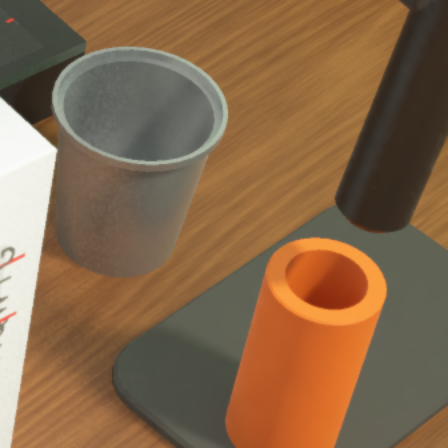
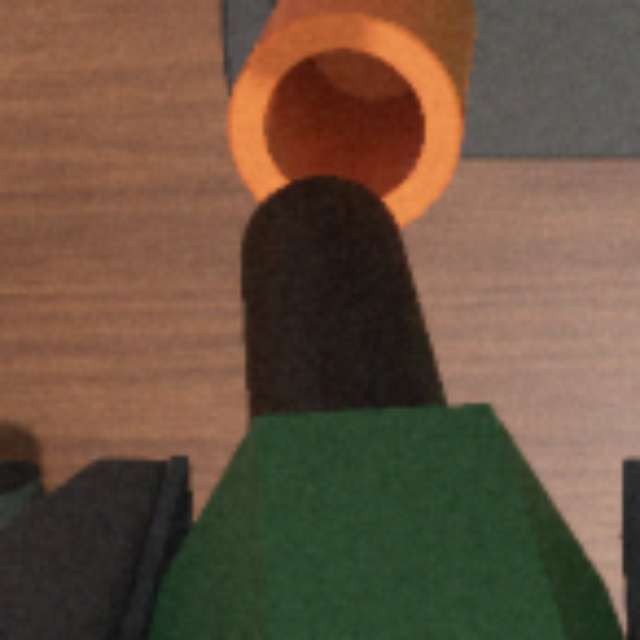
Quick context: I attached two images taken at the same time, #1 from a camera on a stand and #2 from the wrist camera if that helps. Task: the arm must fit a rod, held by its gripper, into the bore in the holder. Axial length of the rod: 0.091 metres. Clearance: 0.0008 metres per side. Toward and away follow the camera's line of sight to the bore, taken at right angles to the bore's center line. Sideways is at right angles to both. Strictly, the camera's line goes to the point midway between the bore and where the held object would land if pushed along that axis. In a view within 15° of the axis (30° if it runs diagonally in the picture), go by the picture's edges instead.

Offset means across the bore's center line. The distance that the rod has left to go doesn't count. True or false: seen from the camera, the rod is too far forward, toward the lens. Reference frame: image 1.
True
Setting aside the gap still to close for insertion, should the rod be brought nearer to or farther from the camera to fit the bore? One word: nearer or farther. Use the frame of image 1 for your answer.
farther
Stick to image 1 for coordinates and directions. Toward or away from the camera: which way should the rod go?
Away from the camera
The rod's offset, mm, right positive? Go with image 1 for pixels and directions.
4 mm
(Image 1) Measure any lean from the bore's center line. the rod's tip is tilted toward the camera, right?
yes
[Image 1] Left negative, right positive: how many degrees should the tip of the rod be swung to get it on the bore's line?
4°
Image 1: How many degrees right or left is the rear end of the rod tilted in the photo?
4° right.
